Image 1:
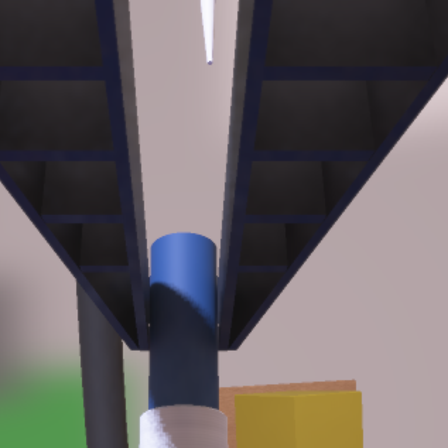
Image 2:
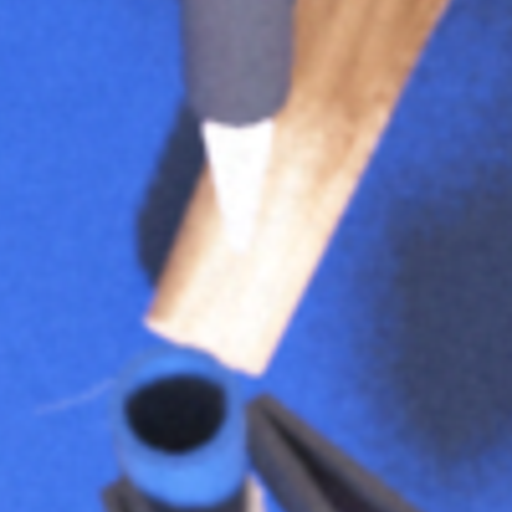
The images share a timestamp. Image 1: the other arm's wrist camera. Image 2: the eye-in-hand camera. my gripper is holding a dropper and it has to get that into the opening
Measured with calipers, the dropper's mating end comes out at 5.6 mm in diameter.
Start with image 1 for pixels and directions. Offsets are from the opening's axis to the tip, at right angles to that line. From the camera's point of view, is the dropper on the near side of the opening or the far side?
The near side.
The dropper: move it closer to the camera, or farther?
Farther
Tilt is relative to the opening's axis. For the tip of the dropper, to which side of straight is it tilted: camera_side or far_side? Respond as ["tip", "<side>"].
["tip", "far_side"]
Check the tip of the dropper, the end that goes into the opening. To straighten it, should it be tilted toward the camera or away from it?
Toward the camera
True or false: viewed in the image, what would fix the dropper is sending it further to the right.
False
